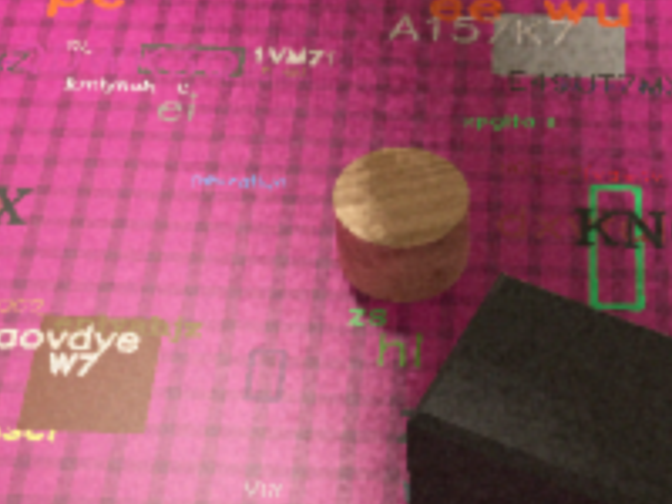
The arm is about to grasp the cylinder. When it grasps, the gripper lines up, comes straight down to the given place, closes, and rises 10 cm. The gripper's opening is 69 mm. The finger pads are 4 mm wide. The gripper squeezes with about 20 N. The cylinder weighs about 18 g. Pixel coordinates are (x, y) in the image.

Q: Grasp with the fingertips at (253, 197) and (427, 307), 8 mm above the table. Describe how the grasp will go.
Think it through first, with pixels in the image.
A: Way in: clear.
The fingers overlap it by 17 mm from their tips.
They only catch its edge, so the first finger pushes it aside.
Answer: A finger catches its edge, and pushes it aside.
